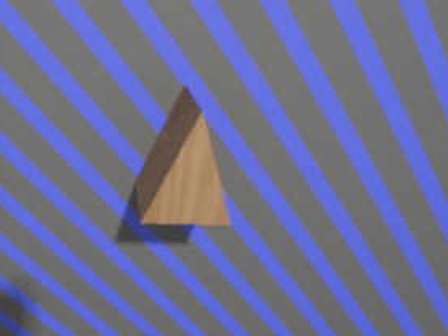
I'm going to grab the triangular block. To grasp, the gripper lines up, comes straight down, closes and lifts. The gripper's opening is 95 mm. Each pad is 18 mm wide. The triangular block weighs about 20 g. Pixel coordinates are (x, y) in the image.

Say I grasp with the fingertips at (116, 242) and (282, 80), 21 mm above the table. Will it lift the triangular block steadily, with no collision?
Yes.
